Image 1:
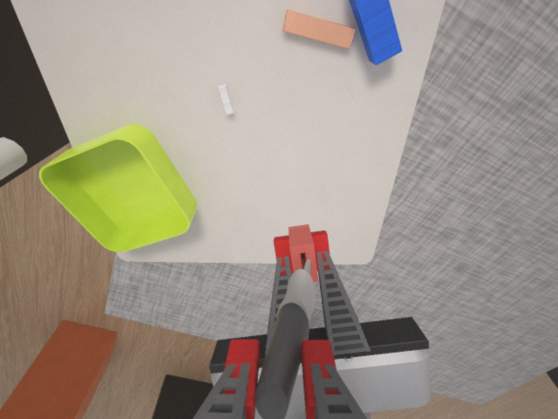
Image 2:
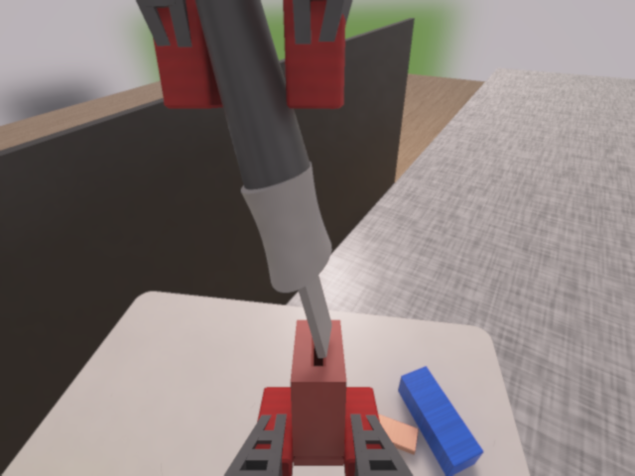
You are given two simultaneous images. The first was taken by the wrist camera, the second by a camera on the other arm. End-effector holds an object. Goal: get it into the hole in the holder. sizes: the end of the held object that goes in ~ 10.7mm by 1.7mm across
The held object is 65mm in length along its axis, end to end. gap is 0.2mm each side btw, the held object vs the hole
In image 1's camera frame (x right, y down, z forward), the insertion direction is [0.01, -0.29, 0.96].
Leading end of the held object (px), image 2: [325, 340]
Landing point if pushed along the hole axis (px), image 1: [308, 266]
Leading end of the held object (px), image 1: [308, 269]
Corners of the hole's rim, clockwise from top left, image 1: [300, 253], [305, 253], [307, 274], [303, 275]
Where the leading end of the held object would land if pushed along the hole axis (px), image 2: [325, 350]
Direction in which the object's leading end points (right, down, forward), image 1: [0.24, -0.31, 0.92]
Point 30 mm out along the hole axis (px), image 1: [310, 304]
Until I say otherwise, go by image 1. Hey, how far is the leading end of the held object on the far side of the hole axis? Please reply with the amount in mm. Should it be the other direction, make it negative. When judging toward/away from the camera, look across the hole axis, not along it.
1.3
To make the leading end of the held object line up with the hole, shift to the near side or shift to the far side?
Near side
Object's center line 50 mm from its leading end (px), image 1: [284, 355]
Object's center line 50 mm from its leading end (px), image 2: [258, 101]
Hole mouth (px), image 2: [318, 346]
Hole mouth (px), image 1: [304, 264]
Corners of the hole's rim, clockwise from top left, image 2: [314, 330], [322, 330], [323, 364], [313, 364]
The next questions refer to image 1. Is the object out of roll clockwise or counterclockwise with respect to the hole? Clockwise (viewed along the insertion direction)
Clockwise
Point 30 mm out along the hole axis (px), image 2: [318, 220]
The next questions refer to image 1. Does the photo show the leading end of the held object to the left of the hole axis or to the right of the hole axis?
Right
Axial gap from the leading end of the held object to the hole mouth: 2.6 mm
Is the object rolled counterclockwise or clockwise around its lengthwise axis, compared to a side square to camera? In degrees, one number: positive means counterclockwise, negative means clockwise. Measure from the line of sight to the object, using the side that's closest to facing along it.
12
